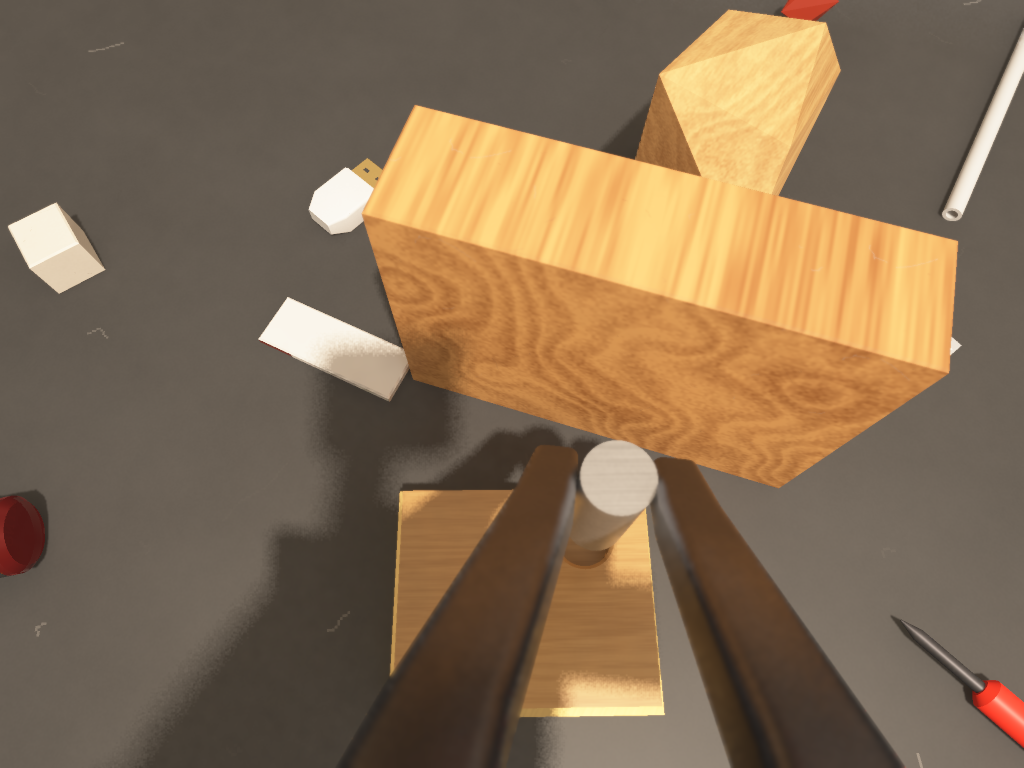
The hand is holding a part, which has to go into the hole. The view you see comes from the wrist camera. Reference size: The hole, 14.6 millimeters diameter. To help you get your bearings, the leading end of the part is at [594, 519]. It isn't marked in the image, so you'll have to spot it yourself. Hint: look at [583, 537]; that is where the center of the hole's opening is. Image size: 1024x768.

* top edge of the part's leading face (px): [592, 490]
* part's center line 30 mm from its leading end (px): [612, 488]
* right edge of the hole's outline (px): [610, 537]
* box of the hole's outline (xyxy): [556, 511, 610, 565]
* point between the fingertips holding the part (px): [613, 474]
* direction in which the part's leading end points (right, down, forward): [-0.01, 0.39, 0.92]
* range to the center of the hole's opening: 18.8 cm
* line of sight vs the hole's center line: 12.1°
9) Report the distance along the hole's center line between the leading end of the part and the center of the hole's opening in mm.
Hard to tell from nearly end-on: probably 21 to 40 mm. A look from the side would settle it.
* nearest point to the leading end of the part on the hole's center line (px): [594, 519]
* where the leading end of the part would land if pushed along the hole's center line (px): [583, 537]
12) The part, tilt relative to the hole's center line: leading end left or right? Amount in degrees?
0.0°
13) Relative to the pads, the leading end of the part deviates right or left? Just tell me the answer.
left
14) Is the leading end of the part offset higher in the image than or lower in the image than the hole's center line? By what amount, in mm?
0.0 mm
